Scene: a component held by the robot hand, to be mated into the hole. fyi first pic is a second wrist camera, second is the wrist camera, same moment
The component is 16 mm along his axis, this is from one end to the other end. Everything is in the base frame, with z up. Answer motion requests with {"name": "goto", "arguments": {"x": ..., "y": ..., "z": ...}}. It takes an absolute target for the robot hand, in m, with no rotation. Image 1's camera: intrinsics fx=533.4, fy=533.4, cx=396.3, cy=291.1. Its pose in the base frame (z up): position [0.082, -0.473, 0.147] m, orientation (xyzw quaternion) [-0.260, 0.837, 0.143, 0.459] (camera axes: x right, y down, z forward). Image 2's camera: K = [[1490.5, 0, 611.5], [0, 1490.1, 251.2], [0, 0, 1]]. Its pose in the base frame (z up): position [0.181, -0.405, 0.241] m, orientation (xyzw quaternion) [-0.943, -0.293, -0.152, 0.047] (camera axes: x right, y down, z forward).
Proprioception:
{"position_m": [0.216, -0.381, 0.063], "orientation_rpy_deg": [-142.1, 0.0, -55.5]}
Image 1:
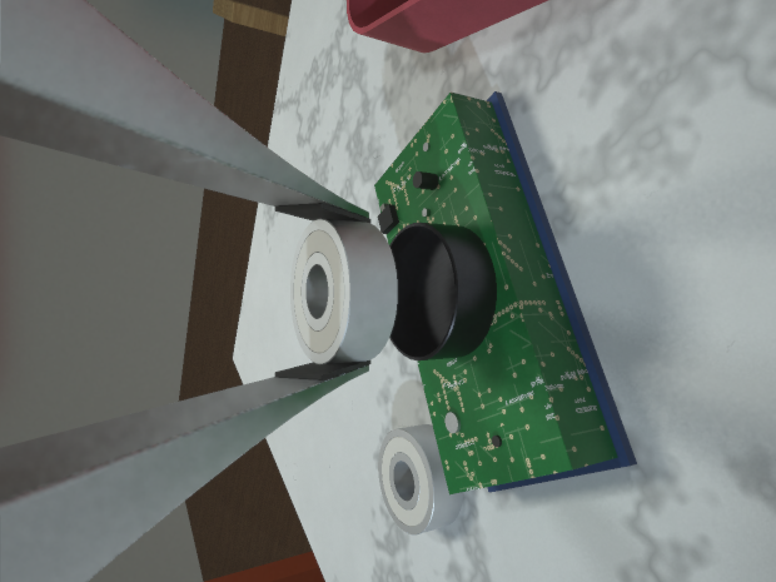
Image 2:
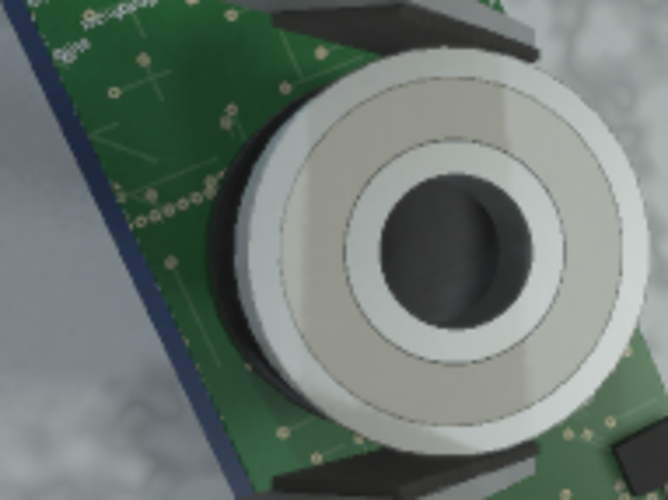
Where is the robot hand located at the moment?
[0.216, -0.381, 0.063]
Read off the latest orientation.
[-142.1, 0.0, -55.5]
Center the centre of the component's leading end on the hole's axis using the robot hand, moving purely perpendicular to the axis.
{"name": "goto", "arguments": {"x": 0.216, "y": -0.381, "z": 0.063}}
